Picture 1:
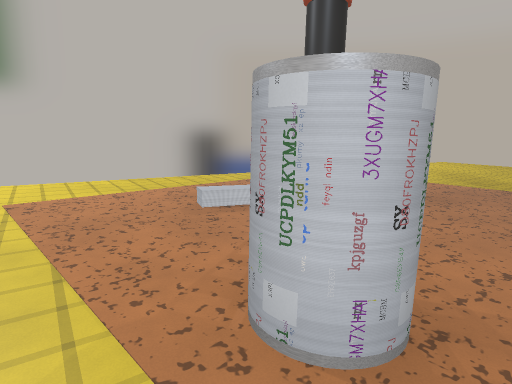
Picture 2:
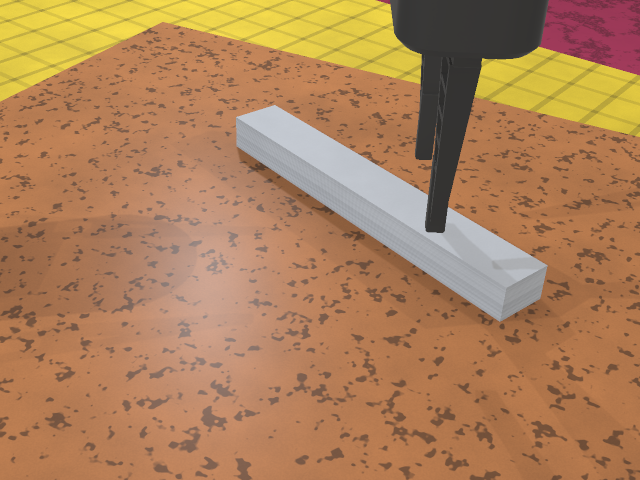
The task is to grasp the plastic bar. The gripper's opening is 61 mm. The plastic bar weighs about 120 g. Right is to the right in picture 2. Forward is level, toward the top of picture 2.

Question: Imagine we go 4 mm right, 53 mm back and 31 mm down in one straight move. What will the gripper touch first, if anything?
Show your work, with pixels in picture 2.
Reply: Path of the gripper's tip: [428, 190] to [441, 307]
Height above the table: 44 mm to 13 mm
After 48 mm, a finger hits the plastic bar at [440, 242].
Answer: The plastic bar
